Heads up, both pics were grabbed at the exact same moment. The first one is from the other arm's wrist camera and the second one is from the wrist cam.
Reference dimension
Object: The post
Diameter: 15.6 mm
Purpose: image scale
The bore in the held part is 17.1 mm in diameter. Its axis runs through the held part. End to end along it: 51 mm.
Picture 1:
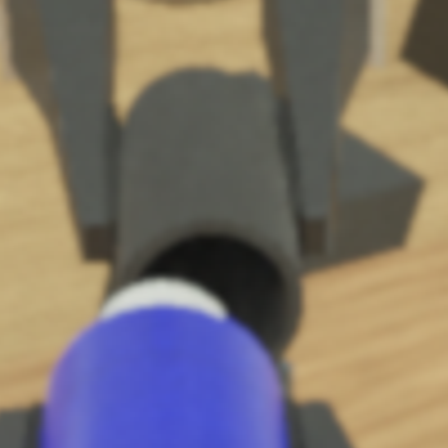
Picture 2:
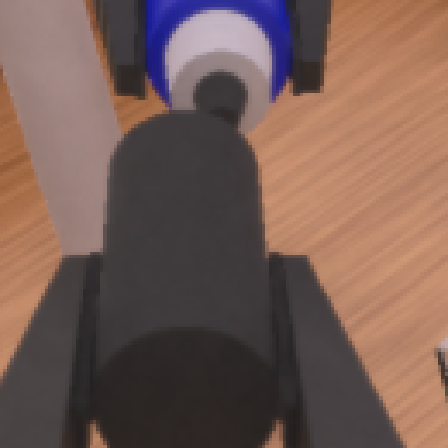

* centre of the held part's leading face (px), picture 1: (211, 306)
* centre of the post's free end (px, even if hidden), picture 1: (161, 313)
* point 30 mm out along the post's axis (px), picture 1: (158, 202)
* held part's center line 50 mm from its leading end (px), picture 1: (199, 142)
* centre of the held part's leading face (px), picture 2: (184, 177)
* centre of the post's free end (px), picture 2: (222, 122)
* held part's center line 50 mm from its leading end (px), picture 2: (186, 401)
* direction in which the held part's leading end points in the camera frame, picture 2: [-0.05, -0.56, 0.83]
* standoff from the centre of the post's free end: 9.0 mm
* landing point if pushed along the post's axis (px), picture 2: (183, 146)
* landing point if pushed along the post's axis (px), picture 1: (213, 342)
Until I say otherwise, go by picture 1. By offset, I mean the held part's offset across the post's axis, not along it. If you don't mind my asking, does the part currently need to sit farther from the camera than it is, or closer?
closer
